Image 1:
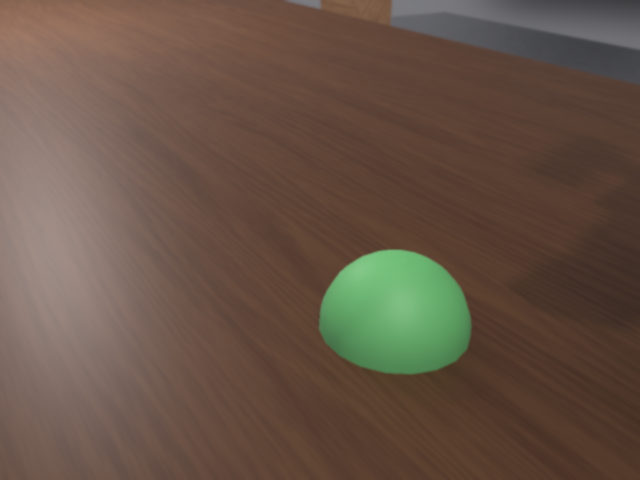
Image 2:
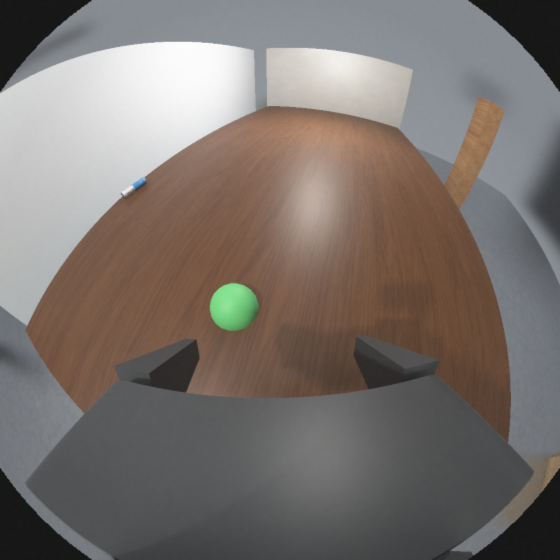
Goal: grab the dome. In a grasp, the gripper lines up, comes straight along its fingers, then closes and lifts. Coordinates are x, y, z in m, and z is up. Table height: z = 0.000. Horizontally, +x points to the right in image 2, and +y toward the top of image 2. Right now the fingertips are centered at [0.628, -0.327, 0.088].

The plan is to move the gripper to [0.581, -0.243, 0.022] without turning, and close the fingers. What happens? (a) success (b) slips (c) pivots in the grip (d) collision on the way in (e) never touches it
b

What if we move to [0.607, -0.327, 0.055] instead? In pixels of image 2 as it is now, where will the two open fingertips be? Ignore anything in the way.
[188, 358] and [312, 360]

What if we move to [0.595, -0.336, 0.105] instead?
[136, 347] and [304, 356]

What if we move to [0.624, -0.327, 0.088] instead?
[192, 348] and [348, 346]

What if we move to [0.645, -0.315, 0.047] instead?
[238, 349] and [355, 345]
